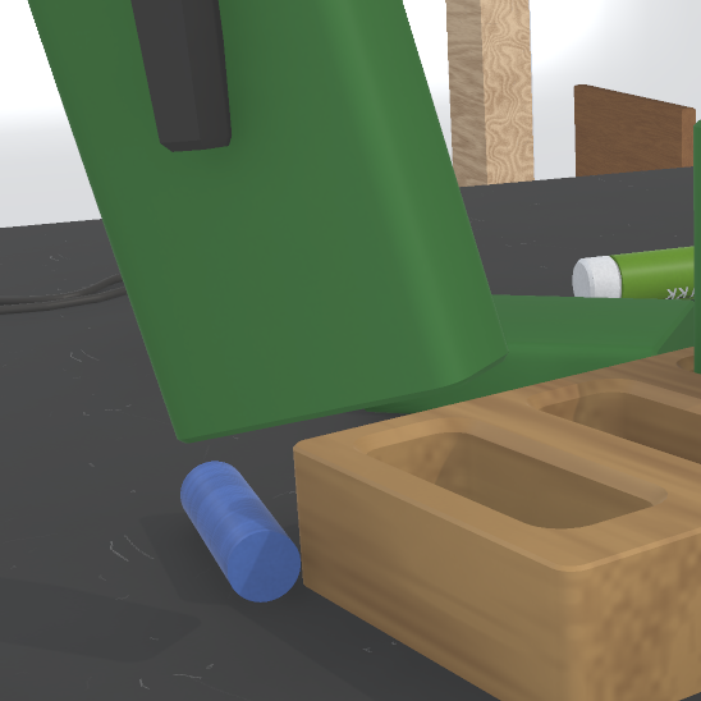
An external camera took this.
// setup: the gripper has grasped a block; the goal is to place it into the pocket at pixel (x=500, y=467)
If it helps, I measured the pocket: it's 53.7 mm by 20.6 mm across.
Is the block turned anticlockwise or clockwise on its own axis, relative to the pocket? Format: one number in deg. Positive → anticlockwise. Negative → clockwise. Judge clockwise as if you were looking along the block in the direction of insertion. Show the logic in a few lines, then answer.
Across its leading end, its midline runs from (210, 428) to (484, 372)
Matched to the pocket, that would run from (264, 404) to (429, 399)
So it's rolled about 26° anticlockwise
Answer: 26

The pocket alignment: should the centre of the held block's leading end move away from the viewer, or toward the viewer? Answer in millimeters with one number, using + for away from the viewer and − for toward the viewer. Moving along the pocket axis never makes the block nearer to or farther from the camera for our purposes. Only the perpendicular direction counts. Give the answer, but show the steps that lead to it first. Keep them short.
Leading end at (339, 402), pocket at (500, 467)
Gap along the axis ≈ 16.5 mm
Pushed straight in, it lands at (346, 510)
Its miss has a component of 35.3 px toward the viewer
Scale that way ≈ 2.18 px/mm
Offset = 35.3 / 2.18 = 16.2 mm
Answer: 16.2

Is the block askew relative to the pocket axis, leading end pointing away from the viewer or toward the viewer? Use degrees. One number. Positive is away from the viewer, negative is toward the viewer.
-6

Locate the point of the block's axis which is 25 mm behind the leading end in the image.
(285, 234)

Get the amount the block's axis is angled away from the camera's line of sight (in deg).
81

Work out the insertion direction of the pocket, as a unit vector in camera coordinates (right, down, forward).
[0.05, 0.96, 0.28]

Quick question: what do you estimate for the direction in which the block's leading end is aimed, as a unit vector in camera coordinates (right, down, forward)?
[0.29, 0.94, 0.17]

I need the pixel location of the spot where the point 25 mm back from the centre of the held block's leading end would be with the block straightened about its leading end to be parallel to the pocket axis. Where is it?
(327, 229)

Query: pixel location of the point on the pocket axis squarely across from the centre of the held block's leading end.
(496, 365)
